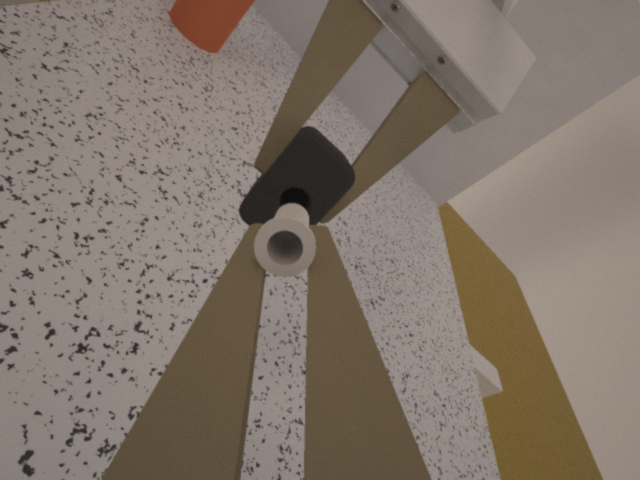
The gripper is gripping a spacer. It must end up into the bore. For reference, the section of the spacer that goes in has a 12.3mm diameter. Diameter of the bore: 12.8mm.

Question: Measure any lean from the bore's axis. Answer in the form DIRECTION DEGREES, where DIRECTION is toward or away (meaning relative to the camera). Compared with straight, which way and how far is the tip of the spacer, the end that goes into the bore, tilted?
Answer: away 5.4
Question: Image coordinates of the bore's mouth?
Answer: (294, 203)
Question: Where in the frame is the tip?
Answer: (292, 220)
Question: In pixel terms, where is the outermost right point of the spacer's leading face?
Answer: (308, 222)
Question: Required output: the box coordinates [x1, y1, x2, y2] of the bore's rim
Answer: [279, 188, 309, 217]
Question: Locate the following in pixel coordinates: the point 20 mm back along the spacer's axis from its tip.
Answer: (288, 234)
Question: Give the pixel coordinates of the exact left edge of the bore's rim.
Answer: (279, 200)
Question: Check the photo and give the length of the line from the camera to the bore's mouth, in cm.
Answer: 15.1 cm
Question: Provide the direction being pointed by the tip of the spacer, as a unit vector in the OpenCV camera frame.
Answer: [-0.02, -0.28, 0.96]
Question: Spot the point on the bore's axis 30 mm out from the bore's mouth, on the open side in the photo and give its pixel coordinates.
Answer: (290, 227)
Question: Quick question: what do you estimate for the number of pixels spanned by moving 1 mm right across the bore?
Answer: 2.4
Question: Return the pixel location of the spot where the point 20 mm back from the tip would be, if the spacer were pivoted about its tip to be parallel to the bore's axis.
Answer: (289, 240)
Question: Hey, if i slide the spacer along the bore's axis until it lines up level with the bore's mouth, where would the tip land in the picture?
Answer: (294, 203)
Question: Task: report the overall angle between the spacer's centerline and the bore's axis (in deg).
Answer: 5.5
